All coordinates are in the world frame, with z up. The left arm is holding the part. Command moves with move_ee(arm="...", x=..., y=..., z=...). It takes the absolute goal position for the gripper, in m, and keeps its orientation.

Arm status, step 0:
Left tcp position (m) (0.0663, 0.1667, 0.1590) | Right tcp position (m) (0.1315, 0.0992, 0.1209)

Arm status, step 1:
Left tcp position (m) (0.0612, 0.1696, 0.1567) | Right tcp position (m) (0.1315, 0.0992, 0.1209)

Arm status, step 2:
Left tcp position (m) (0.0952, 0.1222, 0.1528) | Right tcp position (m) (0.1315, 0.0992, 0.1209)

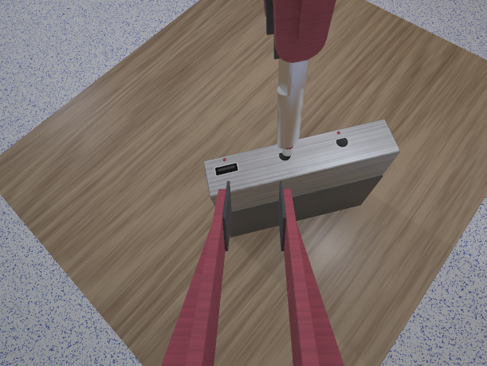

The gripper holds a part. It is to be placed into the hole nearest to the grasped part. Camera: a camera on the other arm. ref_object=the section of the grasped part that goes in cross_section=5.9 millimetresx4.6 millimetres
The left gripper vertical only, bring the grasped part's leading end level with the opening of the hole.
move_ee(arm="left", x=0.0952, y=0.1222, z=0.1416)
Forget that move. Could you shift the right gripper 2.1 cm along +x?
move_ee(arm="right", x=0.1525, y=0.0992, z=0.1209)
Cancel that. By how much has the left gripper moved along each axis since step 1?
(0.0340, -0.0474, -0.0039)
